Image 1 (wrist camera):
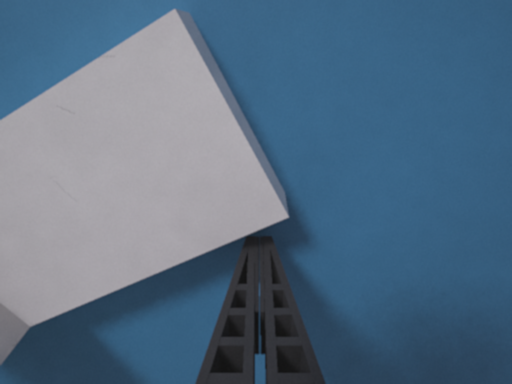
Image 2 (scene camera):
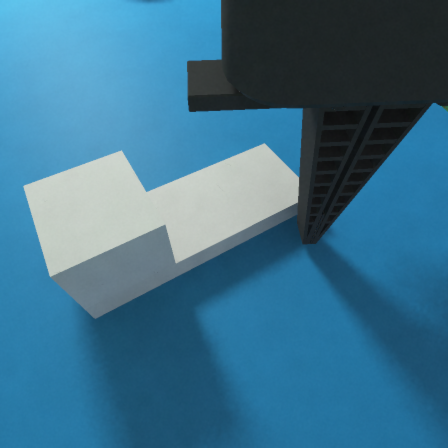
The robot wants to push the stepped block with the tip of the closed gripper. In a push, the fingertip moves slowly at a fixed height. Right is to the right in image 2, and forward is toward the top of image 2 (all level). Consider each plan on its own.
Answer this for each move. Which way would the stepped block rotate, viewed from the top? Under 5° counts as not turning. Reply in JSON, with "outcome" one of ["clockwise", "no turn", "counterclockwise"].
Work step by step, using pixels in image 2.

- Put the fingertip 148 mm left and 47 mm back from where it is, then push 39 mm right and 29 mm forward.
Center of mass: [156, 221]
Path: [40, 306] to [124, 257]
Looking along the push, its line passes 1 mm right of the center of mass.
That leaves almost no lever to turn it.
Answer: {"outcome": "no turn"}

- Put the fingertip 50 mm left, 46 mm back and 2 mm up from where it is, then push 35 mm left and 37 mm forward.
Center of mass: [156, 221]
Path: [226, 303] to [168, 243]
The line of the push goes through the center of mass.
That leaves almost no lever to turn it.
Answer: {"outcome": "no turn"}

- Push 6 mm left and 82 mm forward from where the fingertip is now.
Center of mass: [156, 221]
Path: [306, 232] to [282, 144]
Looking along the push, its line passes 90 mm right of the center of mass.
Pushing on the right turns it counterclockwise.
Answer: {"outcome": "counterclockwise"}

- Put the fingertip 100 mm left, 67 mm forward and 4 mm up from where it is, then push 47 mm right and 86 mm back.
Center of mass: [156, 221]
Path: [157, 152] to [220, 256]
Looking along the push, its line passes 24 mm left of the center of mass.
Pushing on the left turns it clockwise.
Answer: {"outcome": "clockwise"}

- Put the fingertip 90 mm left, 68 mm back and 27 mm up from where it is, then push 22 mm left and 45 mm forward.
Center of mass: [156, 221]
Path: [133, 331] to [105, 240]
Looking along the push, its line passes 28 mm left of the center of mass.
Pushing on the left turns it clockwise.
Answer: {"outcome": "clockwise"}

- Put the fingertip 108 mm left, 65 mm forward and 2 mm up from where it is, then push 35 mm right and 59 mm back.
Center of mass: [156, 221]
Path: [146, 157] to [189, 223]
Looking along the push, its line passes 19 mm left of the center of mass.
Pushing on the left turns it clockwise.
Answer: {"outcome": "clockwise"}
